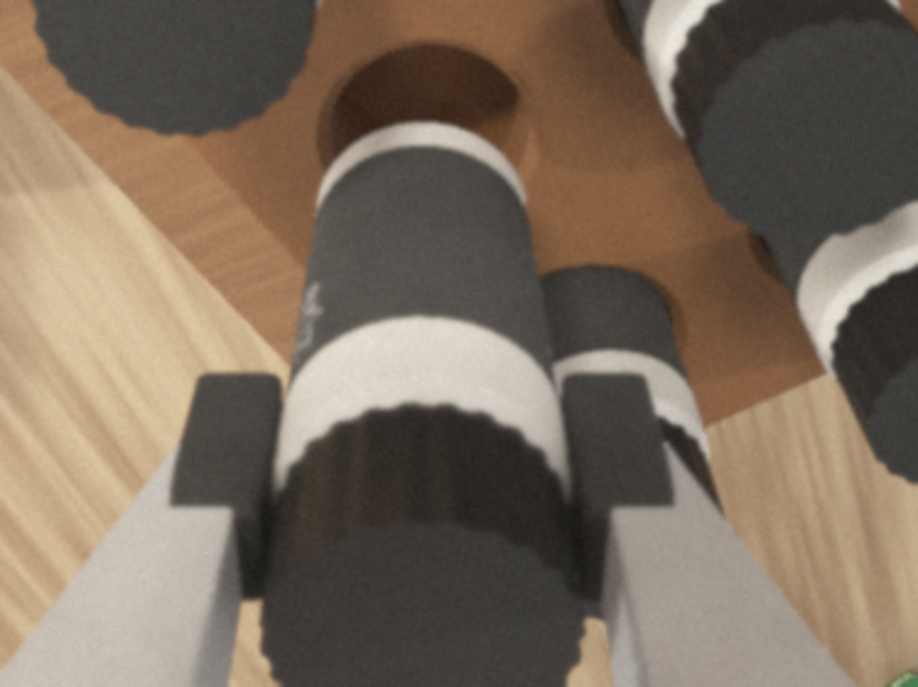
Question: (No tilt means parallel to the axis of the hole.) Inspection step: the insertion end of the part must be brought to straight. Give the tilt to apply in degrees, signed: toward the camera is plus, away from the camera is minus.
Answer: 4°

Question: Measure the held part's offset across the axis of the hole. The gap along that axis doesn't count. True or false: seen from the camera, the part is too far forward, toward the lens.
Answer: False

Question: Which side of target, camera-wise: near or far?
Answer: Far.

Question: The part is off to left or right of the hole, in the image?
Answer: Left
